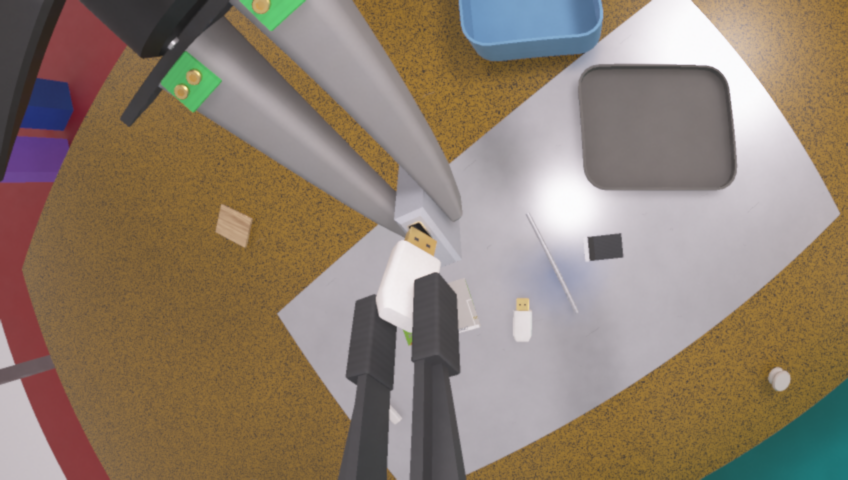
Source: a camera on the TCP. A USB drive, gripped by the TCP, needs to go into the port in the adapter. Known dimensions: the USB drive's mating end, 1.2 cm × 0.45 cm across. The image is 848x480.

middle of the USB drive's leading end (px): [421, 237]
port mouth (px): [421, 234]
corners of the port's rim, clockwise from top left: [407, 226], [419, 221], [435, 241], [424, 246]
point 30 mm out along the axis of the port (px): [420, 293]
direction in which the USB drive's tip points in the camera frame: [0.17, -0.63, 0.76]
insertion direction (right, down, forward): [0.02, -0.71, 0.71]
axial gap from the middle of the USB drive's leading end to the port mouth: 1.4 mm
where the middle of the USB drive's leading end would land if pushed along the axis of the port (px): [421, 234]
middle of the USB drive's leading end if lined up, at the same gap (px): [421, 236]
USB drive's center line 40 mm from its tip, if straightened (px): [420, 320]
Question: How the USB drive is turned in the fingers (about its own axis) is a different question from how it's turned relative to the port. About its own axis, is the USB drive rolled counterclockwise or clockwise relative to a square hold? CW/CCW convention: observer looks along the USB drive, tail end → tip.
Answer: counterclockwise
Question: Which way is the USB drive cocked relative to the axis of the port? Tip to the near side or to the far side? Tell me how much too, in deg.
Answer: far side, 5°
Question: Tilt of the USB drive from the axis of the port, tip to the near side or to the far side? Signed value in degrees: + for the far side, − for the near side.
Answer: +5
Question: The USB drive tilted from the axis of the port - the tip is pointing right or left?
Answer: right
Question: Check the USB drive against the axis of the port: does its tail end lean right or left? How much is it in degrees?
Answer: left, 9°
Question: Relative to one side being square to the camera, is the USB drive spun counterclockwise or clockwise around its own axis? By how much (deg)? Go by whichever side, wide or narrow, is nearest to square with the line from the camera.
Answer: clockwise, 20°
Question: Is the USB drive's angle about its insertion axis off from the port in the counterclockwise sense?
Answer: Yes.
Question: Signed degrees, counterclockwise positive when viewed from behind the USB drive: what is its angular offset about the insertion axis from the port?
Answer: +29
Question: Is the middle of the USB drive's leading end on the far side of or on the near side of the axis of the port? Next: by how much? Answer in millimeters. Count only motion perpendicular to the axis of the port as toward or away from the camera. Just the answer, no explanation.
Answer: far side, 0.1 mm
